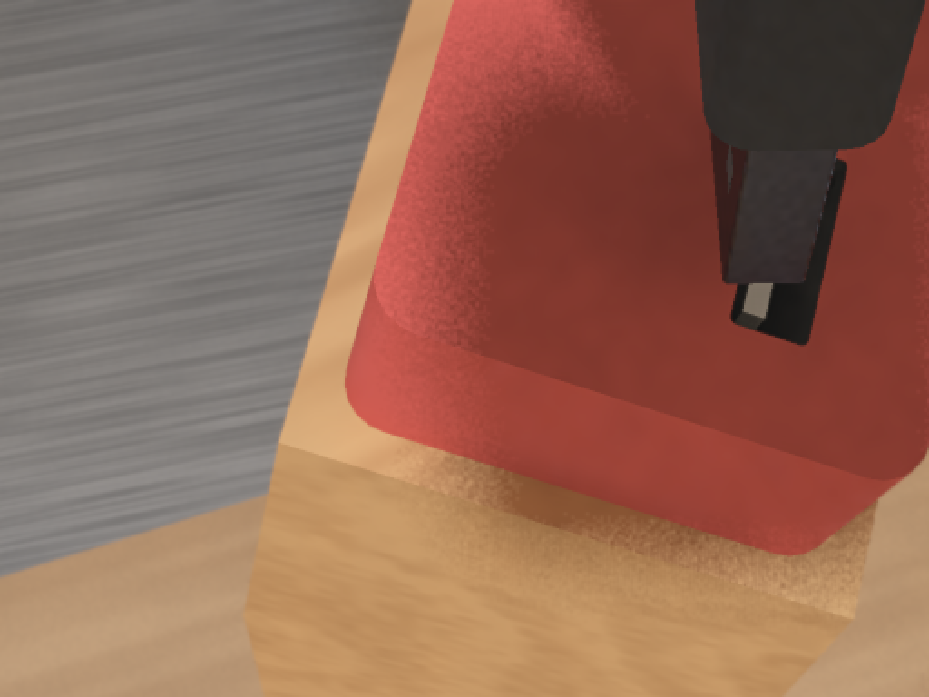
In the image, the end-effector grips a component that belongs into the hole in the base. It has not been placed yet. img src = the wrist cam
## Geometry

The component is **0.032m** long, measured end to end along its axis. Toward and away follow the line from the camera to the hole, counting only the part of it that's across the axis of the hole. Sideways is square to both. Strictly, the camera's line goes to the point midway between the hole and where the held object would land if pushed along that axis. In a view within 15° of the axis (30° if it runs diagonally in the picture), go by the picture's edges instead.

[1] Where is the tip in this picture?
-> [755, 196]
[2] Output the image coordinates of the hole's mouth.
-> [789, 240]
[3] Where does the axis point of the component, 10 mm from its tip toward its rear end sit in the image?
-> [781, 66]
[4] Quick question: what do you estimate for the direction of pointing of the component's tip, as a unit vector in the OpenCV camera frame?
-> [0.01, 0.39, 0.92]
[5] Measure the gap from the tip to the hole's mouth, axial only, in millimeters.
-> 3.8 mm
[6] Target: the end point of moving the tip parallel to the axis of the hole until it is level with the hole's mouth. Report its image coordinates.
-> [733, 227]
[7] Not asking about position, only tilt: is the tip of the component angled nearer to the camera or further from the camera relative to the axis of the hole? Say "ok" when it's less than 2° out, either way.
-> Nearer
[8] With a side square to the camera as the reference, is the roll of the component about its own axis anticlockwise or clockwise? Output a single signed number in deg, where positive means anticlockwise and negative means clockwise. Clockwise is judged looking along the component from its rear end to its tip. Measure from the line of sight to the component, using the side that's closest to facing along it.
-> 13
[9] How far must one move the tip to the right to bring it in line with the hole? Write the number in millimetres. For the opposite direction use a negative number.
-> 3.1
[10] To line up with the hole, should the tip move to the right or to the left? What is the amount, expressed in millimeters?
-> Right, 3.1 mm
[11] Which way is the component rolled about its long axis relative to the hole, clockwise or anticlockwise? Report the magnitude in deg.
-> Anticlockwise, 14°
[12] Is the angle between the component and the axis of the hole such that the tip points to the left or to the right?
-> Right
